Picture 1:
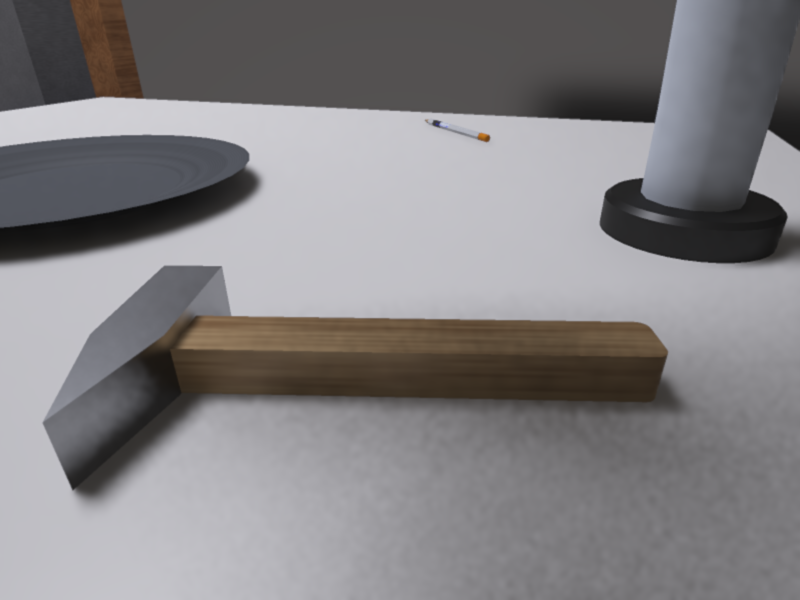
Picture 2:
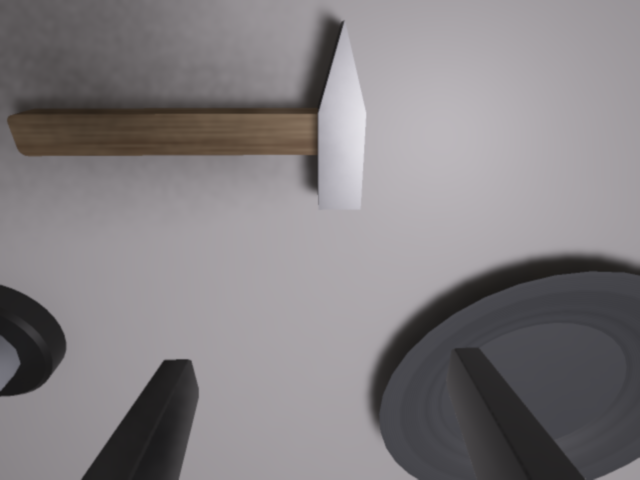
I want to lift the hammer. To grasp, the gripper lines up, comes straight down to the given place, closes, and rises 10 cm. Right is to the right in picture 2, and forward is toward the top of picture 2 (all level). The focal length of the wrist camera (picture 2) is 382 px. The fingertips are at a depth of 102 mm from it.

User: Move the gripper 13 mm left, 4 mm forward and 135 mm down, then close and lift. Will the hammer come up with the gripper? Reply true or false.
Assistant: false
